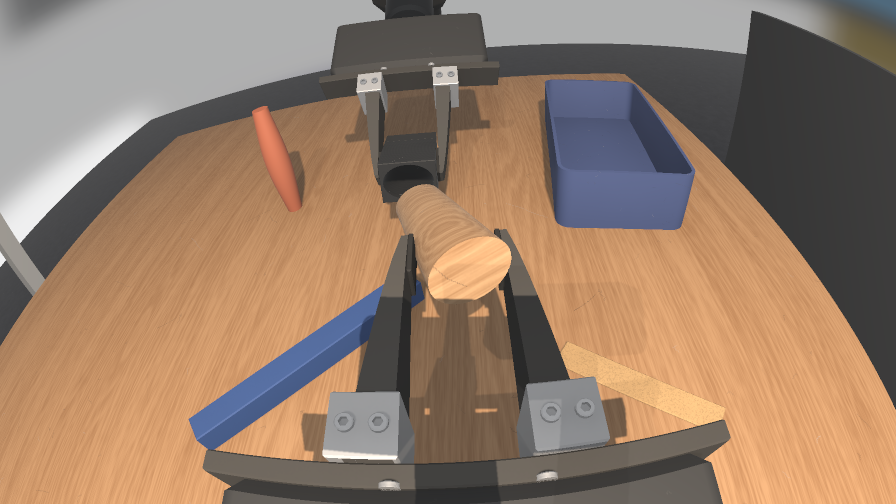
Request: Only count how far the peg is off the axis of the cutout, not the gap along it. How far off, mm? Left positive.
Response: -7.4 mm
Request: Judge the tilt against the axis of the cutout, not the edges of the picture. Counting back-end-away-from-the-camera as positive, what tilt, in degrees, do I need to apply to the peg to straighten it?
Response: 19 degrees
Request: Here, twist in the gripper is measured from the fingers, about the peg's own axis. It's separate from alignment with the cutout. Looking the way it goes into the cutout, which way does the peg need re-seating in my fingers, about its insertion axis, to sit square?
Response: Clockwise
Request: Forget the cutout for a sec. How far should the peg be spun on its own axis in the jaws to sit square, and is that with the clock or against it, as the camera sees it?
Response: 23 degrees with the clock
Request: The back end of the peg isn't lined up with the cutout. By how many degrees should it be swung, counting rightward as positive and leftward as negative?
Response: -8°
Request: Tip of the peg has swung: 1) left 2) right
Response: 1
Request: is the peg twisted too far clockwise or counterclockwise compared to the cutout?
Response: counterclockwise
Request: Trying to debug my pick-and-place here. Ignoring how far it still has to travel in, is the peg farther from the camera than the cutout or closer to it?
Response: Farther
